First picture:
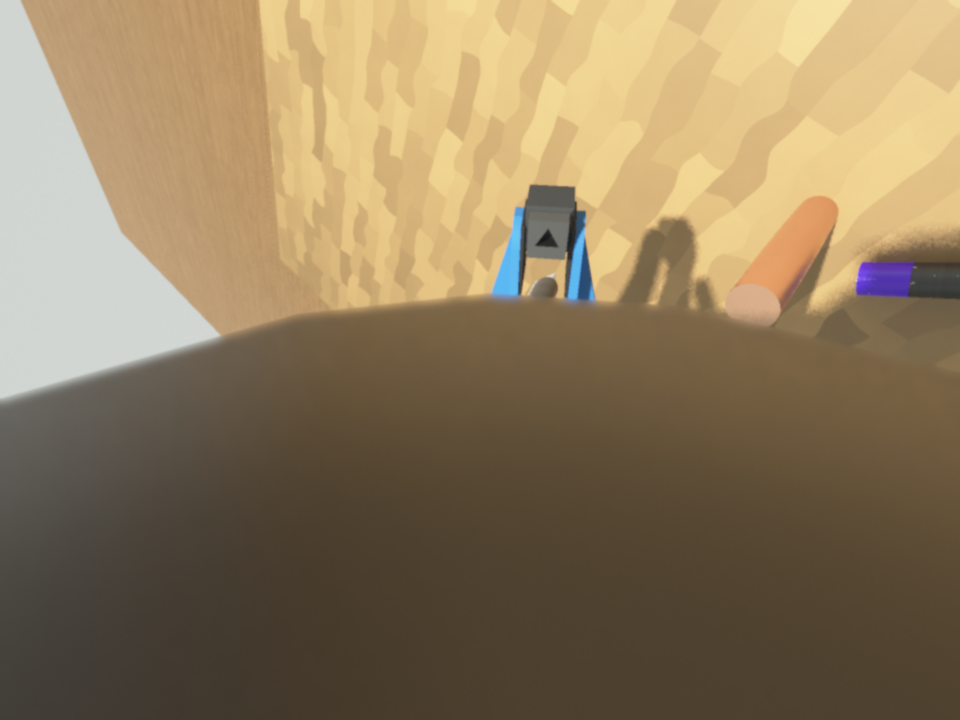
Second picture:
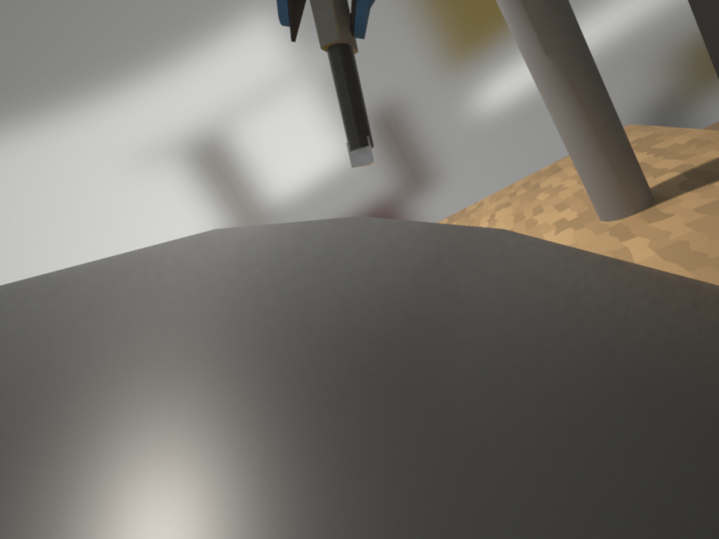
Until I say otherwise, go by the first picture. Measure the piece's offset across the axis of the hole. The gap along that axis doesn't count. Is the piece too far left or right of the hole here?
right
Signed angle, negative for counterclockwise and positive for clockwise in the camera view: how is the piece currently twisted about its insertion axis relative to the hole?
22°
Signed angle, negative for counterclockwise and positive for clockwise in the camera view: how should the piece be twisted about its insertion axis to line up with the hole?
-22°
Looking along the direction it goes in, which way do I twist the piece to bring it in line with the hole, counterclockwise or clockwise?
Twist it 22° counterclockwise.
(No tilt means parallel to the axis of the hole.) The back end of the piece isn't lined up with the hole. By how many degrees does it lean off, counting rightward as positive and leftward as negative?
-13°
